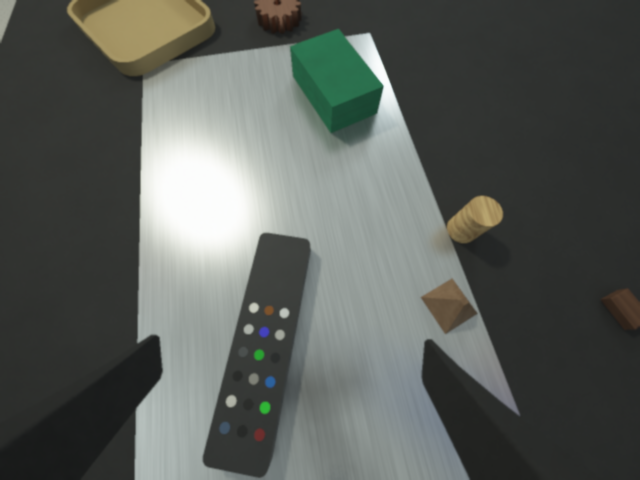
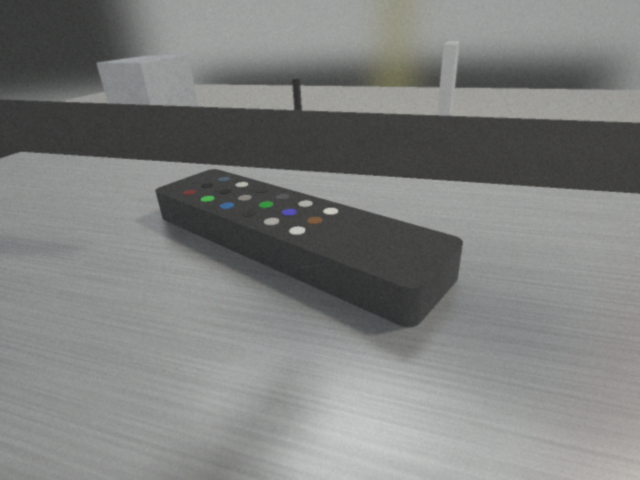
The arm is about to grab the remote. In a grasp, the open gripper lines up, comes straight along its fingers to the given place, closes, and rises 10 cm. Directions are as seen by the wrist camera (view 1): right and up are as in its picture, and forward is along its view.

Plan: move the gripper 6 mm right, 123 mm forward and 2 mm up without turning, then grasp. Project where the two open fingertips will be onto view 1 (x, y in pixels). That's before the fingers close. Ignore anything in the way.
(255, 289) and (373, 291)

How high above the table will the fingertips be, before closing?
10 mm

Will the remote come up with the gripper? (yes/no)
no

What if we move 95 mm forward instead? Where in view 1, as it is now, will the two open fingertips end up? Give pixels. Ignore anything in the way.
(237, 299) and (373, 301)

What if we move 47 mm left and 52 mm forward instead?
(132, 315) and (304, 318)
